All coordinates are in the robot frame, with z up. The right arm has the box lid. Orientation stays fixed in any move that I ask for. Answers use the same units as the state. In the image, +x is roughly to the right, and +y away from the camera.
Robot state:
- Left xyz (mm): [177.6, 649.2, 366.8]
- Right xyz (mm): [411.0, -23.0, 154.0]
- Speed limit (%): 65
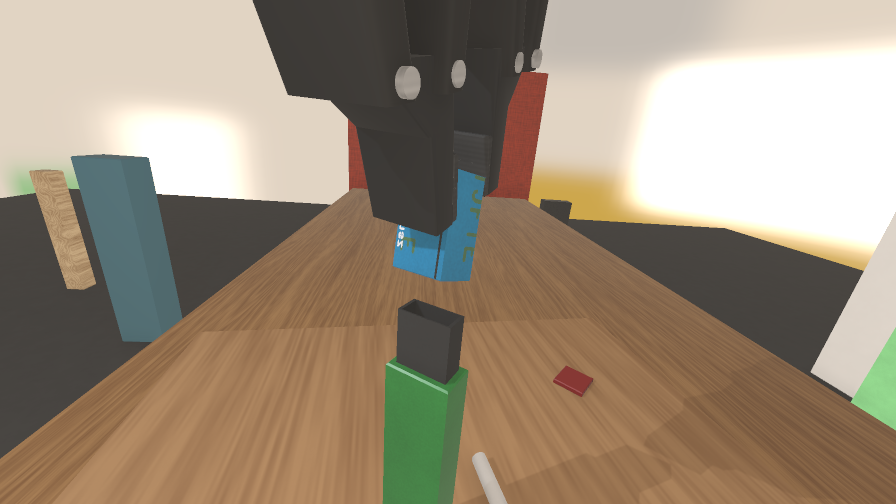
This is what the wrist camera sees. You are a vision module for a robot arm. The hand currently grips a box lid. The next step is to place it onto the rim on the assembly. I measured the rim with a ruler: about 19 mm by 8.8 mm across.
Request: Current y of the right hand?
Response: -23.0

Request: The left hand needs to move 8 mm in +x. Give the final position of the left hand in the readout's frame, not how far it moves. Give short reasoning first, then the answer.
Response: Now at [177.6, 649.2, 366.8]
Move by [8.0, 0.0, 0.0]
x: 177.6 + 8.0 = 185.6
y: 649.2 + 0.0 = 649.2
z: 366.8 + 0.0 = 366.8
Answer: [185.6, 649.2, 366.8]
